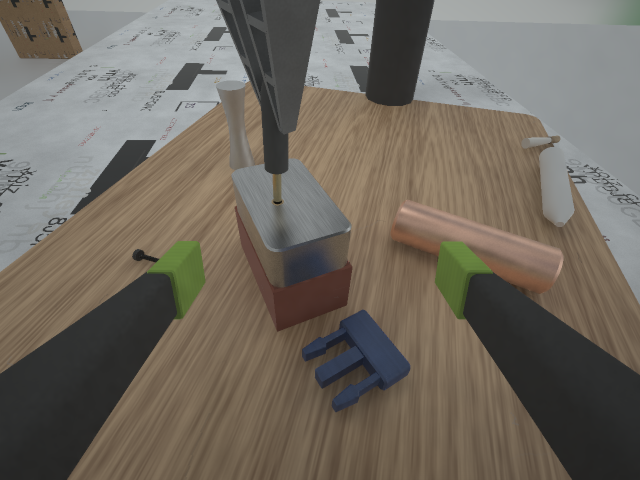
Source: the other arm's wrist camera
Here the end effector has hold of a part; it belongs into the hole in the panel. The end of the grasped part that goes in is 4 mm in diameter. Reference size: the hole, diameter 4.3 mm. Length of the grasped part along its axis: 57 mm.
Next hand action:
It's lined up and straight, so slide it straight in.
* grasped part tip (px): [277, 200]
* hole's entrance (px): [277, 201]
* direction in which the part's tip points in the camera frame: [-0.07, 0.72, 0.69]
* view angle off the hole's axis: 53°
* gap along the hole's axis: 0.8 mm
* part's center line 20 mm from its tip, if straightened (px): [274, 163]
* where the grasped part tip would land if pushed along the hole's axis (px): [277, 201]
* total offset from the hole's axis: 0.0 mm
